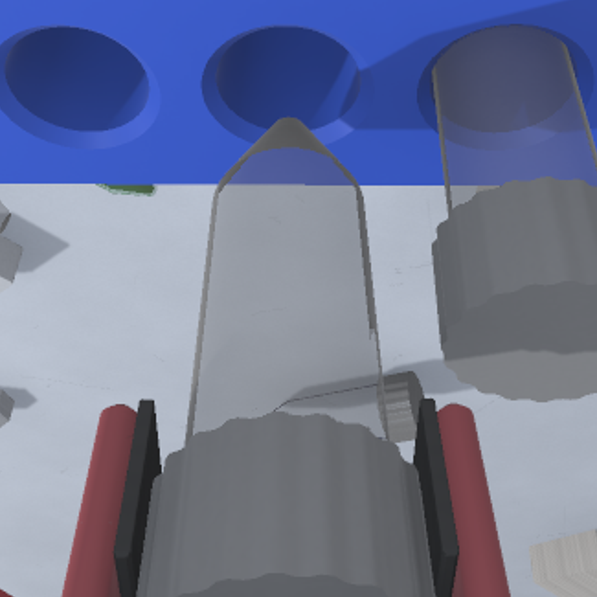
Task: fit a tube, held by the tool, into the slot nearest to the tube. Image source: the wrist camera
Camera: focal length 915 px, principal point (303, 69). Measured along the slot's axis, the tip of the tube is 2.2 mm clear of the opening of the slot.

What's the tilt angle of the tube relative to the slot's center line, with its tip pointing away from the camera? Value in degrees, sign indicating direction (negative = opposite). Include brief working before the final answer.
If it were straight, the tube would be seen about 46° from end-on
It's seen about 35° from end-on
Its rear end leans 46 - 35 = 11° closer to the camera, so its tip points farther from the camera
Final answer: +11
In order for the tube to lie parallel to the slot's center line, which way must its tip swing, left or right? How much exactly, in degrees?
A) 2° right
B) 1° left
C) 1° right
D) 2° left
A
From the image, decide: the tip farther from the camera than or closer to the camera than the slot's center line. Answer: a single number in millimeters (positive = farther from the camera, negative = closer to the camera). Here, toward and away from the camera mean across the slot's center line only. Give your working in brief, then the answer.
Tip at (288, 131), slot at (287, 91)
Gap along the axis ≈ 2.2 mm
Pushed straight in, it lands at (289, 120)
Its miss has a component of 29.6 px farther from the camera
Scale that way ≈ 4.67 px/mm
Offset = 29.6 / 4.67 = 6.3 mm
Final answer: +6.3
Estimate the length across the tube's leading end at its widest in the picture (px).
34
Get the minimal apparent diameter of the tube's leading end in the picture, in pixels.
27
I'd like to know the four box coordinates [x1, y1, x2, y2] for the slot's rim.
[214, 35, 360, 140]
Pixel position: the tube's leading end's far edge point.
(288, 144)
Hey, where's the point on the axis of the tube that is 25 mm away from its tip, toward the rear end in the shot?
(288, 241)
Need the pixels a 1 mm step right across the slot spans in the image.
6.7
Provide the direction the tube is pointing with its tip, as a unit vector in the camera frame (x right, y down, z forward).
[-0.01, -0.52, 0.86]
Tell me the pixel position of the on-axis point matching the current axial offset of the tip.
(287, 101)
